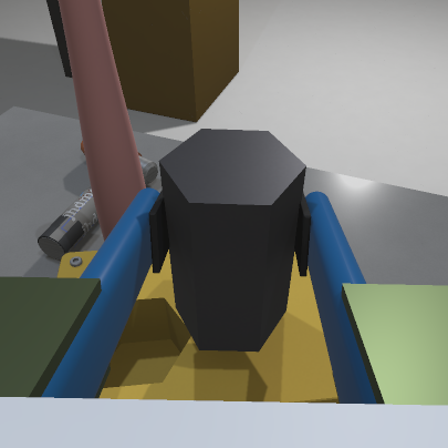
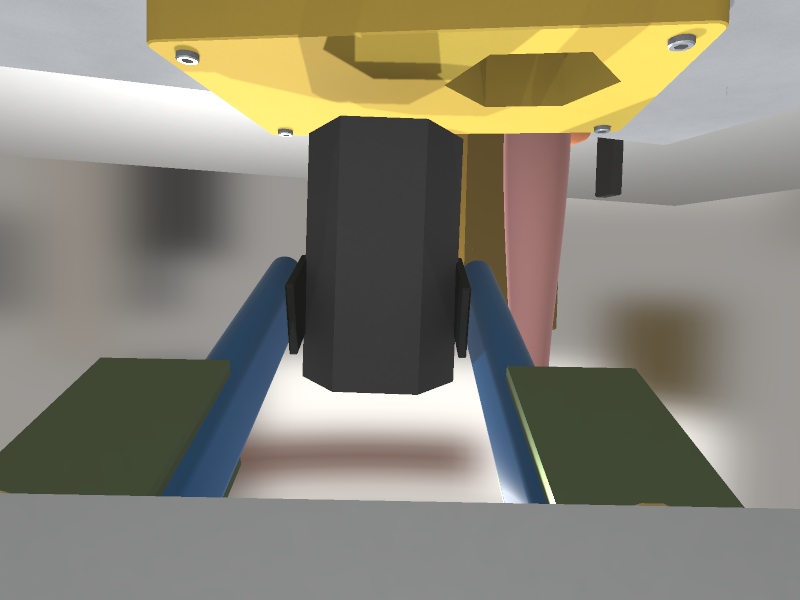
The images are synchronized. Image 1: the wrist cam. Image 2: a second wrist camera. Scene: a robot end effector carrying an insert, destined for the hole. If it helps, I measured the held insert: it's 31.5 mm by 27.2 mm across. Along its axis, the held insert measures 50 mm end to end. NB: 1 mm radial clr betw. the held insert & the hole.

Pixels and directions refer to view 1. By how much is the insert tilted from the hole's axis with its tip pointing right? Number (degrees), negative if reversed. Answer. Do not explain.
-1
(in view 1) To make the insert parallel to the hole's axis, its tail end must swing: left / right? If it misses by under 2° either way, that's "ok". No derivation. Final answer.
ok
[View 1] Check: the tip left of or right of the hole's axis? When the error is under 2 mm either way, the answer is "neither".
Right
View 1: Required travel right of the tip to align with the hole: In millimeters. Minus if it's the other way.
-28
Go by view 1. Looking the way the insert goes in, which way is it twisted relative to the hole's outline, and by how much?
Clockwise, 7°
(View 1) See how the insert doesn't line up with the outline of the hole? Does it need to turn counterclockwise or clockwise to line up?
counterclockwise
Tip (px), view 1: (231, 309)
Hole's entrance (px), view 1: (134, 339)
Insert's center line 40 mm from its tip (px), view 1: (232, 199)
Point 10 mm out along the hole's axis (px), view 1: (128, 318)
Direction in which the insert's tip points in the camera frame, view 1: [-0.03, 0.74, 0.67]
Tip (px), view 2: (386, 136)
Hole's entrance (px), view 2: (530, 83)
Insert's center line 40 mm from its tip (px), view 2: (379, 331)
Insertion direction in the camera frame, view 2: [0.02, -1.00, -0.05]
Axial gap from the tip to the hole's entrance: 10 mm
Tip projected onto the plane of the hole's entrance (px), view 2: (387, 87)
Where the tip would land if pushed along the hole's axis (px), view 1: (231, 329)
